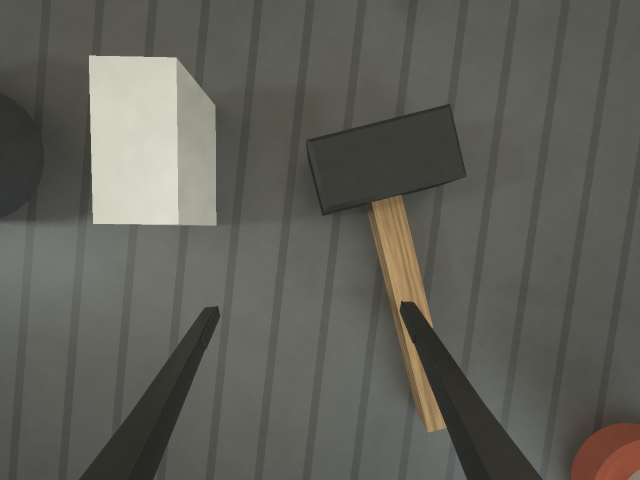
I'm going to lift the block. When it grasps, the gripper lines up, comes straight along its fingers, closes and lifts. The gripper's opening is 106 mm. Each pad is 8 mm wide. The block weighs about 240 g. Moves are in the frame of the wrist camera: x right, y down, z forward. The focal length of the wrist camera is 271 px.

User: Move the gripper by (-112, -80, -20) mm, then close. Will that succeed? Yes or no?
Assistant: No

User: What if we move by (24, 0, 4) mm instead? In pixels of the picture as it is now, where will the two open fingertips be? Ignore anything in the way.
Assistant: (262, 308) and (438, 304)

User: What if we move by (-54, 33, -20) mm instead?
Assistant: (99, 385) and (307, 379)

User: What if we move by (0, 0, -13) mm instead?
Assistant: (210, 317) and (407, 311)

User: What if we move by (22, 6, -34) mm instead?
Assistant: (238, 343) and (468, 337)
